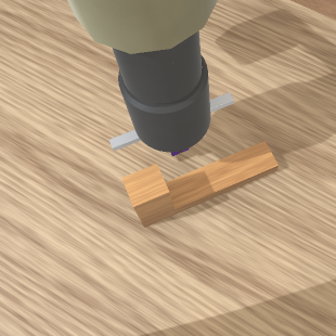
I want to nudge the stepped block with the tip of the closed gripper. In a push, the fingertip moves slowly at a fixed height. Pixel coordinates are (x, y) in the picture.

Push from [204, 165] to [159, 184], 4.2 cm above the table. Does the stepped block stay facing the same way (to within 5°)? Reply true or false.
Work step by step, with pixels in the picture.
In the picture, it goes mostly left.
The center of mass is at [182, 187]. Projected to the push's height, it's at [179, 175].
The push's line passes through the center of mass.
Pushing left, through the center of mass, slides it with almost no turn.
Answer: true
